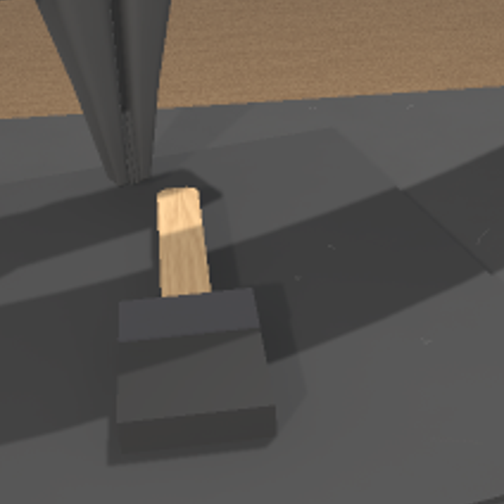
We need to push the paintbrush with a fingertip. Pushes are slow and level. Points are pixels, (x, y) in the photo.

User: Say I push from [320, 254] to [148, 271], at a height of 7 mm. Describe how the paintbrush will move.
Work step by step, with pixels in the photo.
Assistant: In the photo, it goes mostly left.
The center of mass is at [188, 315].
The push's line passes above the center of mass.
Pushing left, above the center of mass, turns it counterclockwise.
Answer: It slides, and turns counterclockwise by about 20° (seen from above).
